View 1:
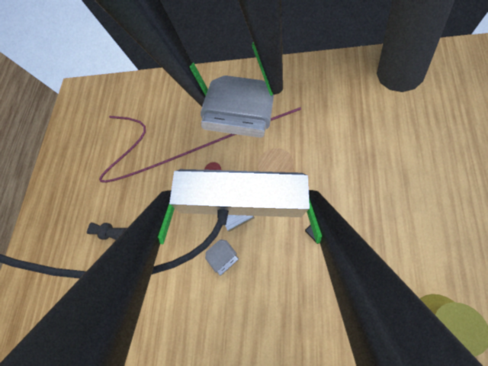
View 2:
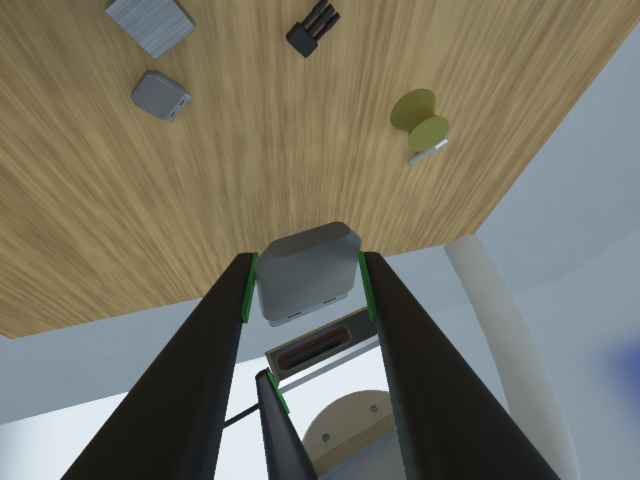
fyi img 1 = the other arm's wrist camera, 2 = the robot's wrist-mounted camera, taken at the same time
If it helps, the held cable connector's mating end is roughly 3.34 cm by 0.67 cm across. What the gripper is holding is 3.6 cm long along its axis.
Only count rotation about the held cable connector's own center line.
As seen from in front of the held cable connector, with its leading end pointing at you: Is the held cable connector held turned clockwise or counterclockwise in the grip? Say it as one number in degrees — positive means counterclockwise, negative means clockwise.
-26

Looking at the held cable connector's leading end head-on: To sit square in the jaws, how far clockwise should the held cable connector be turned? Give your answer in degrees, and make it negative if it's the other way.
-26

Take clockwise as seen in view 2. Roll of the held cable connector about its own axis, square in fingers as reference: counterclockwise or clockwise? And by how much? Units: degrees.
counterclockwise, 26°

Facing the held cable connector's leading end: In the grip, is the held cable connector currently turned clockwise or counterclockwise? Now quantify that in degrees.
clockwise, 26°
